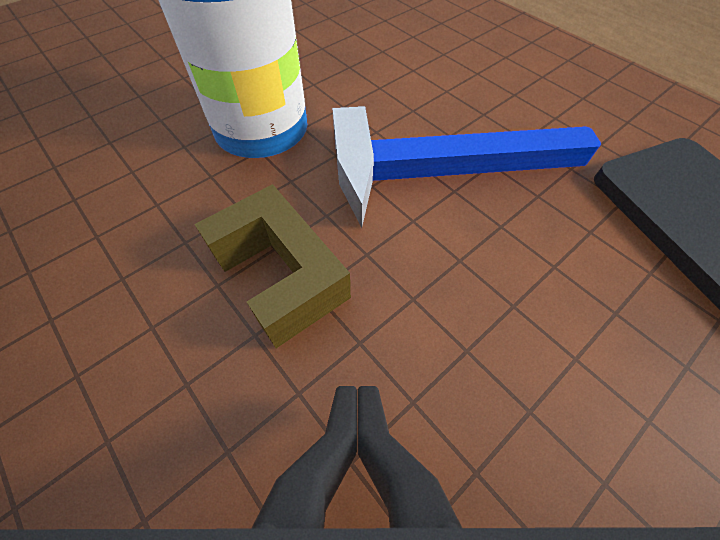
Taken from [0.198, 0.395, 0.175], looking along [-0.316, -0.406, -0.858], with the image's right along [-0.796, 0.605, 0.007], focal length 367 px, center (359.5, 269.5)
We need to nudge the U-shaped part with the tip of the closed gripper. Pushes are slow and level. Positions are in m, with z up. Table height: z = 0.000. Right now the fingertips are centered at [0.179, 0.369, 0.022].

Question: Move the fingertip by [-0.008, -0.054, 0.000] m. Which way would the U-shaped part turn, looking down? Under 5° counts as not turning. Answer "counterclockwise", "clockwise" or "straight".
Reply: straight
